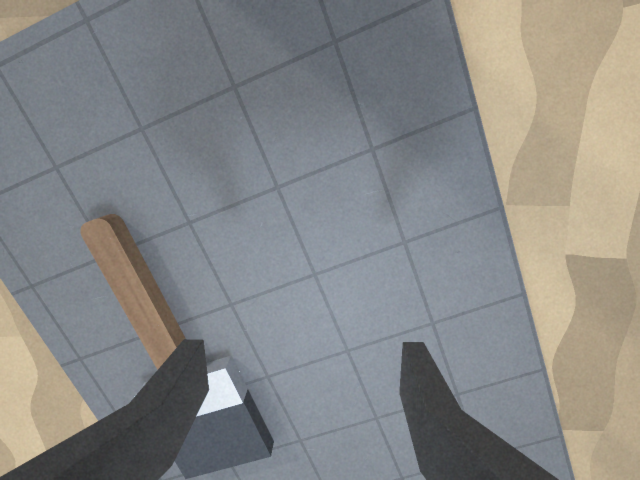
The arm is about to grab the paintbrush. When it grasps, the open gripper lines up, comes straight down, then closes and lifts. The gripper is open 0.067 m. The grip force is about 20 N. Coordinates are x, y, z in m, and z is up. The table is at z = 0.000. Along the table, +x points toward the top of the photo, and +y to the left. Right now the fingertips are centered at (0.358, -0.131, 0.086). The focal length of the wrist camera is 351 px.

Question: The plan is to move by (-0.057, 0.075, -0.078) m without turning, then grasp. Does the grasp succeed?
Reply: Yes
